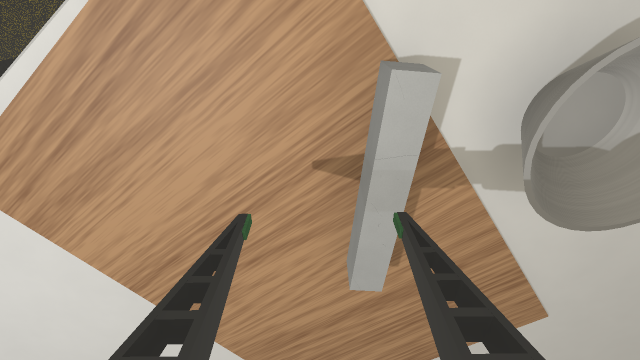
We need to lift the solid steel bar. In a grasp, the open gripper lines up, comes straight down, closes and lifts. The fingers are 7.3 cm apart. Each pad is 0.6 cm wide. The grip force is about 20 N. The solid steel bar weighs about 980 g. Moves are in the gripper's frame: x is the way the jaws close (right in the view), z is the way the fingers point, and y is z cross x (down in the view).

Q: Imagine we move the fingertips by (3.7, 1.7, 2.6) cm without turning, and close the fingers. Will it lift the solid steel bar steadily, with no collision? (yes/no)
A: no
